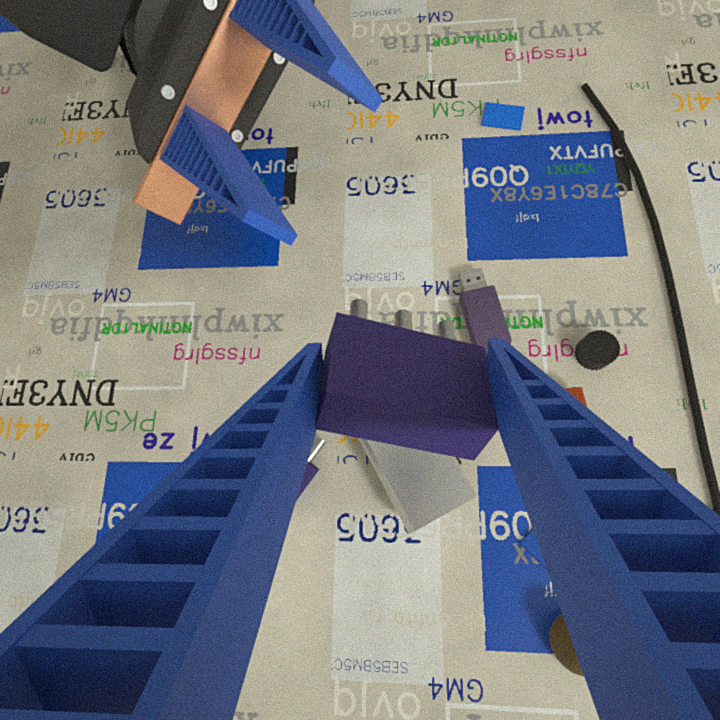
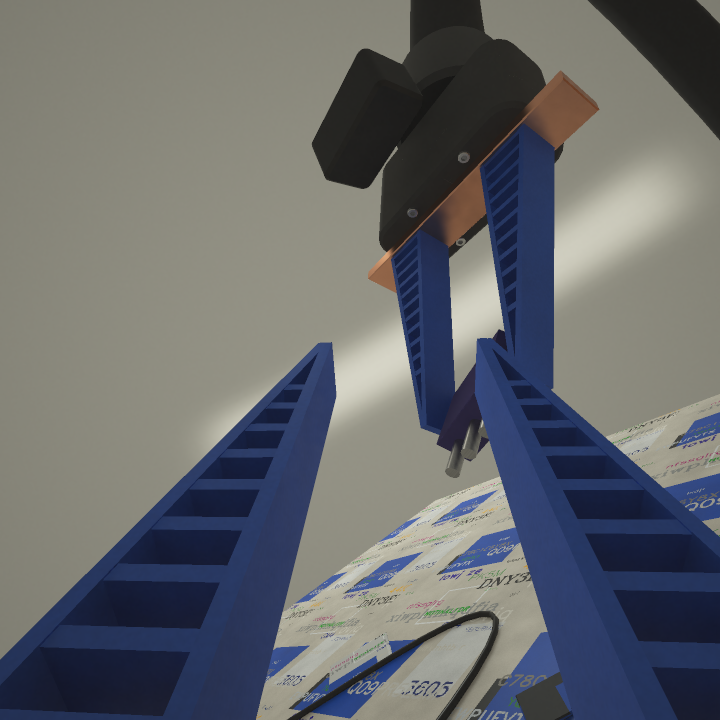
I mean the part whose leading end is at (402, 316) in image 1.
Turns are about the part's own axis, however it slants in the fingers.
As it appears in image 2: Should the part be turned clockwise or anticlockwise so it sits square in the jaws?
Clockwise
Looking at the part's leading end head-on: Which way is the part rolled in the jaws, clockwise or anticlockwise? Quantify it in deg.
Anticlockwise, 19°
